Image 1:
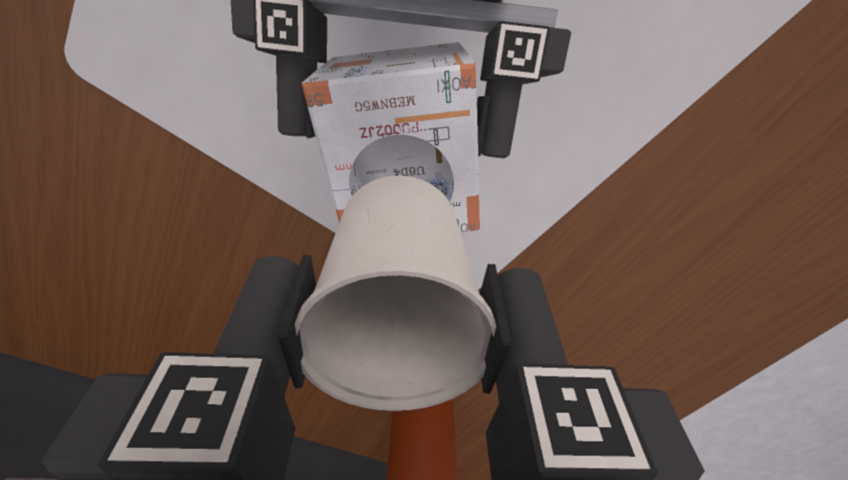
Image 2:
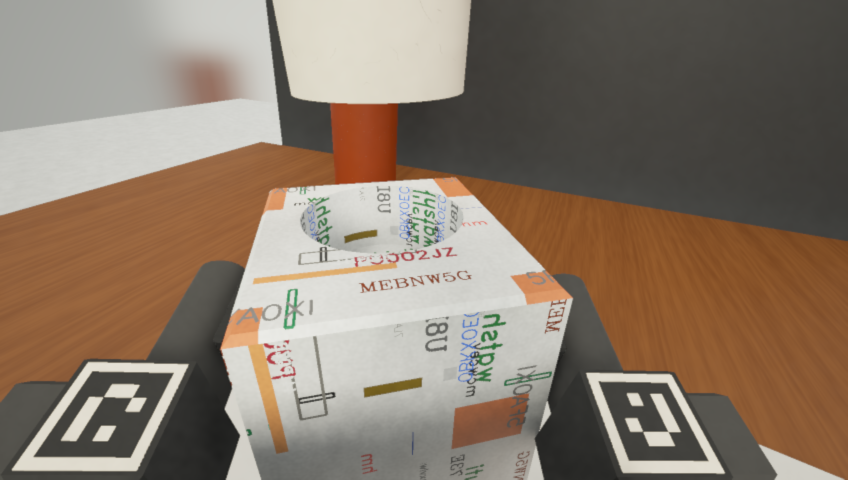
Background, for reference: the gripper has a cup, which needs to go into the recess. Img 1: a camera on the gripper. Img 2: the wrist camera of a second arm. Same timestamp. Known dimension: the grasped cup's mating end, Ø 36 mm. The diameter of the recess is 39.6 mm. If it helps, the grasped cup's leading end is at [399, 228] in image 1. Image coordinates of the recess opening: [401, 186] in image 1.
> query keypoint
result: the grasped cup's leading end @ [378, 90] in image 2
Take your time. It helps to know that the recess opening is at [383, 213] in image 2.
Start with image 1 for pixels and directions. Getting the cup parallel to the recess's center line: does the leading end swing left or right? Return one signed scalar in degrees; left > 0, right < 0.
-1

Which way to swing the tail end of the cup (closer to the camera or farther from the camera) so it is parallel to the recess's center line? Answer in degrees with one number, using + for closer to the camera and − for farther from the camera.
0

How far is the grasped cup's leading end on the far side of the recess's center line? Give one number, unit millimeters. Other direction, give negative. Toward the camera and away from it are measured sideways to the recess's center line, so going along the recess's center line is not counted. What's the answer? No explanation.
1
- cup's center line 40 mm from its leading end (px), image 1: [397, 320]
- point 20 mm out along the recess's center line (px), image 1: [400, 212]
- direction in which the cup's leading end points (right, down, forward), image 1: [-0.04, -0.56, 0.83]
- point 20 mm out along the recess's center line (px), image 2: [380, 130]
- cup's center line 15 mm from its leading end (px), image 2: [374, 8]
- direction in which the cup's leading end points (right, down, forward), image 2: [0.00, 0.88, 0.47]
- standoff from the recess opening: 28 mm
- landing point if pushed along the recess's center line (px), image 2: [383, 211]
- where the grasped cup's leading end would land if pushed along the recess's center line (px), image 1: [401, 188]
